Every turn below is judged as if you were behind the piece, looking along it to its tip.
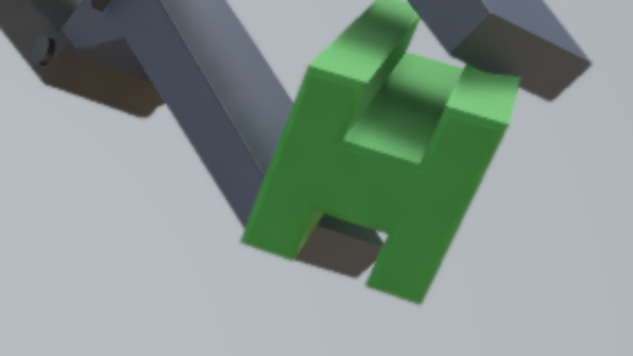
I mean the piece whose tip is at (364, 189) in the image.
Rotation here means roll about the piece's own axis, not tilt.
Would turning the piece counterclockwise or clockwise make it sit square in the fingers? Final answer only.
counterclockwise

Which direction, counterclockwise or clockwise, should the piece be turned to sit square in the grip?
counterclockwise
